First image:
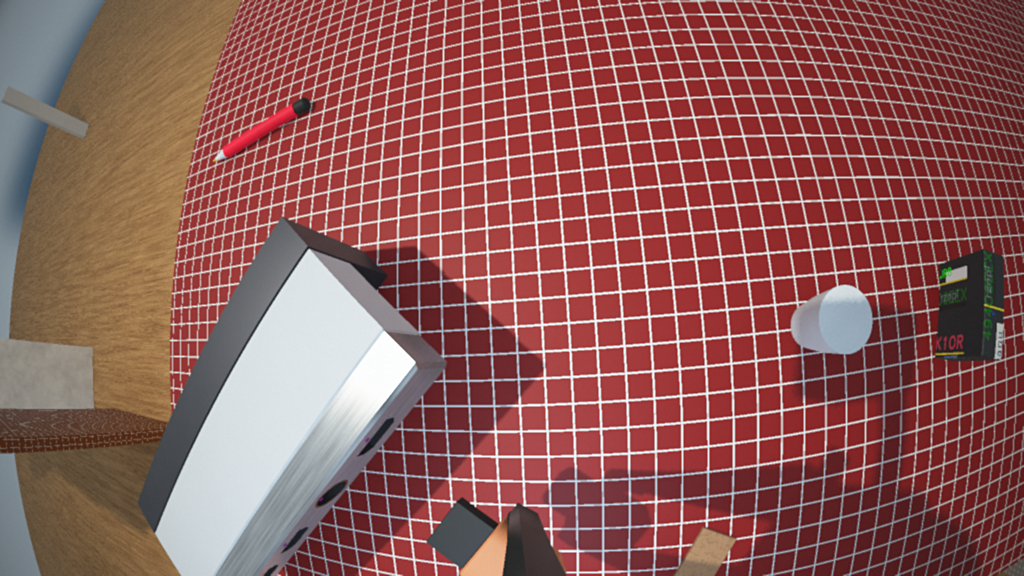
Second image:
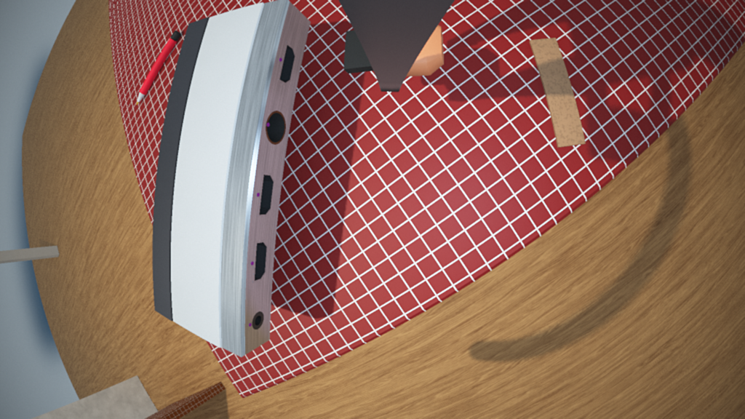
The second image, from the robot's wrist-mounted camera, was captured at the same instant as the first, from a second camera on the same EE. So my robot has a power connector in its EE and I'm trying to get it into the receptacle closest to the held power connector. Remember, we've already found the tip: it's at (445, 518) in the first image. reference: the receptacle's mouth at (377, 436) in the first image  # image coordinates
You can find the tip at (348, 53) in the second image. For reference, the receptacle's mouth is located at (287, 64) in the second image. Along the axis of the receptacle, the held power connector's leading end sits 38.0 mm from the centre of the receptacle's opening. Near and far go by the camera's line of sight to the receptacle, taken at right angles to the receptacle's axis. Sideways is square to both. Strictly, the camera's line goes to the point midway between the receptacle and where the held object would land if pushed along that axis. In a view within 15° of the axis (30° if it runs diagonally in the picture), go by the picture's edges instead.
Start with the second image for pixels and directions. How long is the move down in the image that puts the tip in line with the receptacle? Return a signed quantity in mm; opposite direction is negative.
3.7

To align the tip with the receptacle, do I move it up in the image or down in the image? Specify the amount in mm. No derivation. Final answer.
down, 3.7 mm

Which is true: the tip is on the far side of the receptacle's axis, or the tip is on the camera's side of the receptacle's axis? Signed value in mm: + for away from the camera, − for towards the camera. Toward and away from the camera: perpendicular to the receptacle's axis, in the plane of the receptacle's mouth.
-6.7

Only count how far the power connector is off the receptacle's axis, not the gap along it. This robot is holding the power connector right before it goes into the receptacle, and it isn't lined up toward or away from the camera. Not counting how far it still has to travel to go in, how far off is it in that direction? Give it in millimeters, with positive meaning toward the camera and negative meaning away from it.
+6.7 mm

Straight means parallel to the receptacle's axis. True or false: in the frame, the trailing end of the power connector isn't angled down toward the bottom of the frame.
True

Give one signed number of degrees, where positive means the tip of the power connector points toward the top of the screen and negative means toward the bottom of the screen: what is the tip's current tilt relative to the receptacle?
-6
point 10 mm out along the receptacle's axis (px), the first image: (396, 456)
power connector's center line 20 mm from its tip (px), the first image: (494, 553)
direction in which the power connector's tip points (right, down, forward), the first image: [-0.81, -0.53, 0.27]
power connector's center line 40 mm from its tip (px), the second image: (436, 45)
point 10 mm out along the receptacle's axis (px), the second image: (303, 63)
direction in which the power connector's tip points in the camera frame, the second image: [-0.95, -0.04, 0.31]
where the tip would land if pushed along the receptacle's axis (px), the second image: (280, 58)
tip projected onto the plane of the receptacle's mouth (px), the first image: (367, 439)

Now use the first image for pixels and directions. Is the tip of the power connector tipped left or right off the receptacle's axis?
left

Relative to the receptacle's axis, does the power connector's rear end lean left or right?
right

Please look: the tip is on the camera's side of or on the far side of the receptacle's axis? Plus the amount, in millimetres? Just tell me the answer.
camera's side, 6.8 mm
